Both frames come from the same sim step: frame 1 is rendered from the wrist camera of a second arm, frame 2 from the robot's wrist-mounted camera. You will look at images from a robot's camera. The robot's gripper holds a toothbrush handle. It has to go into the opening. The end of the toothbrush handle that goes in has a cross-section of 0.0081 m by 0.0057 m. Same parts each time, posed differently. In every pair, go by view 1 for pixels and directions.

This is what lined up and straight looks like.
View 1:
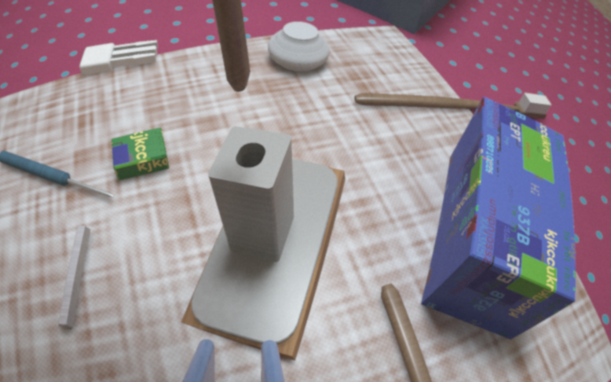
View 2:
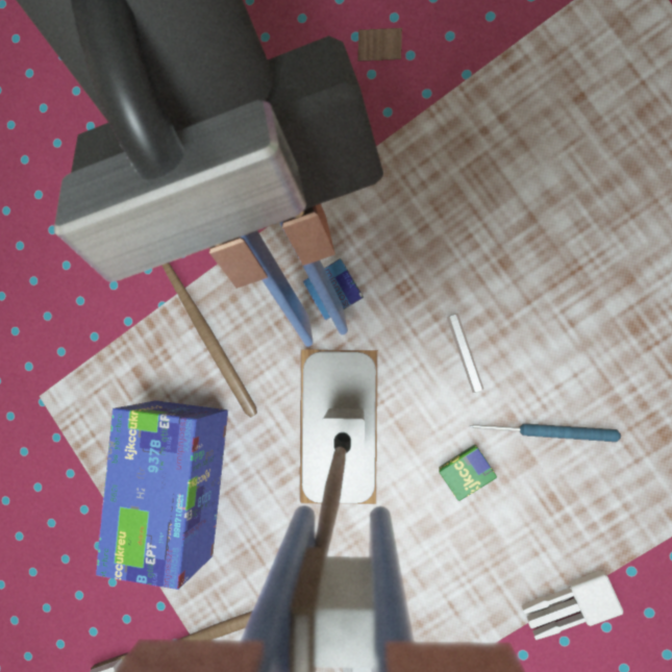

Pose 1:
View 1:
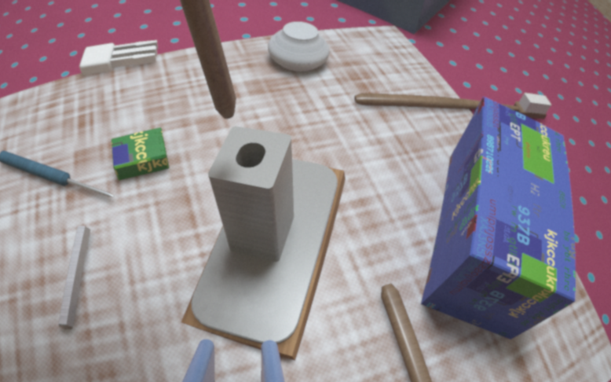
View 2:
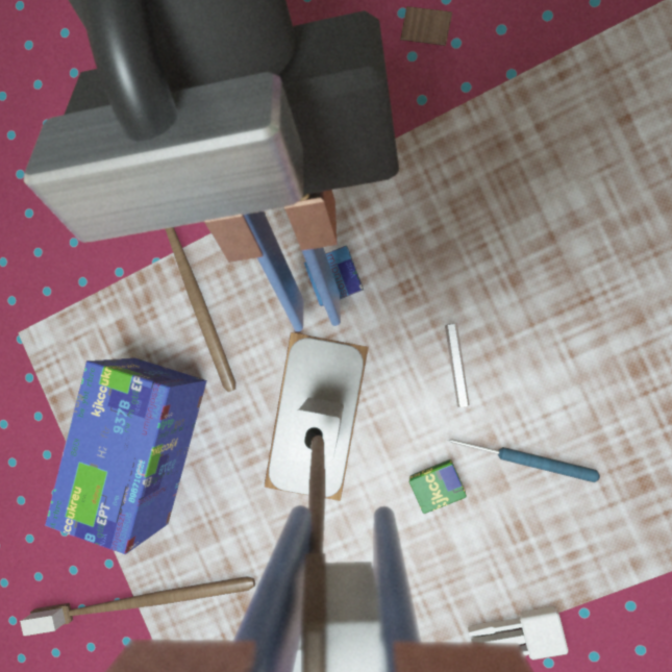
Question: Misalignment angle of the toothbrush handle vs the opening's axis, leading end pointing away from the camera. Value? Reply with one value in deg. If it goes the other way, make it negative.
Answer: -2
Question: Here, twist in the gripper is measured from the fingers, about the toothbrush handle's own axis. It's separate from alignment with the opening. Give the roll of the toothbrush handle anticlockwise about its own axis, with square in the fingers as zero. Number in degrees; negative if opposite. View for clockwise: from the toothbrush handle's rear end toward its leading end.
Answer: 0
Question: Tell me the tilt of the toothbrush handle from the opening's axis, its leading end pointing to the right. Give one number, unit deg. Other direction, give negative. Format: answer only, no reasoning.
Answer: 5

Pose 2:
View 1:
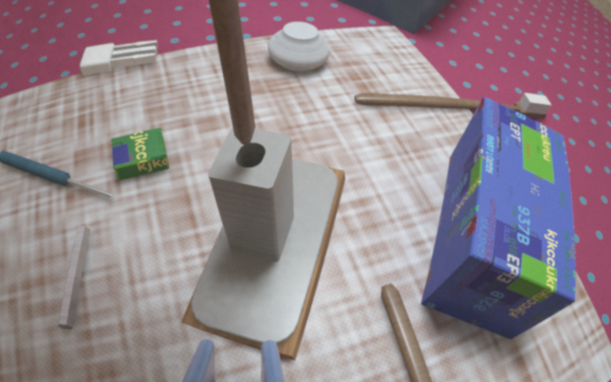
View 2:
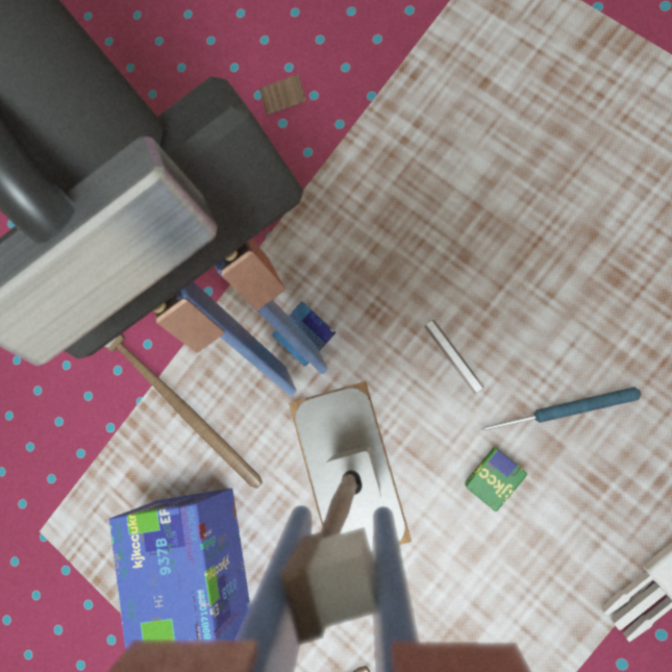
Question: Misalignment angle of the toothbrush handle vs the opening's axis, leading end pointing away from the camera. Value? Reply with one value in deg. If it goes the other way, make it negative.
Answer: 0
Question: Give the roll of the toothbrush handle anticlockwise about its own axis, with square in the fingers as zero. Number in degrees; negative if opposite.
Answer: 17
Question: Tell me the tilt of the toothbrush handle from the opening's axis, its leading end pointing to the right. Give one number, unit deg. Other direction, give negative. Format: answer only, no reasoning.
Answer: 0

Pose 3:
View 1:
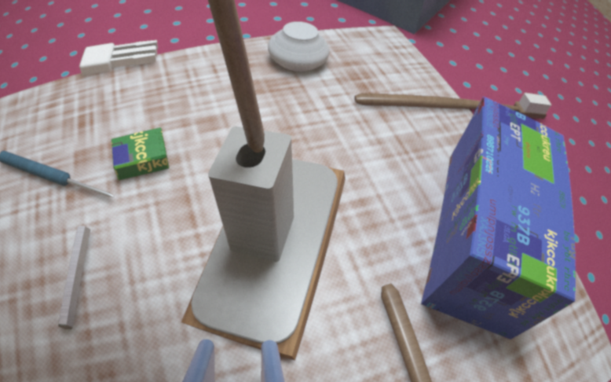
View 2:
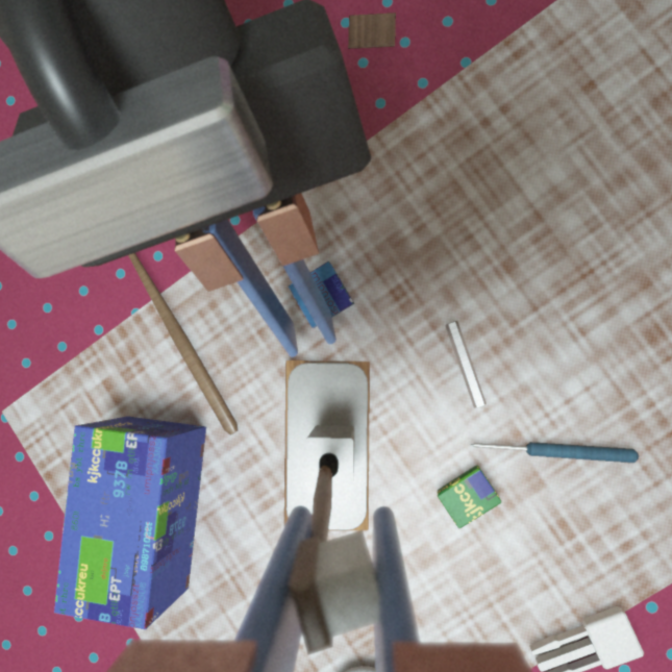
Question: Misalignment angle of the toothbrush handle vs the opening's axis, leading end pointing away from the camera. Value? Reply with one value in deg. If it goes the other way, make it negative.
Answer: 2
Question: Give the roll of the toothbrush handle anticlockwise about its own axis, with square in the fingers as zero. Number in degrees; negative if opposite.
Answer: 17
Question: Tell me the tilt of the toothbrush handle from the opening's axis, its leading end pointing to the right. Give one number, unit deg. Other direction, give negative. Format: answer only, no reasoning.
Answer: 4
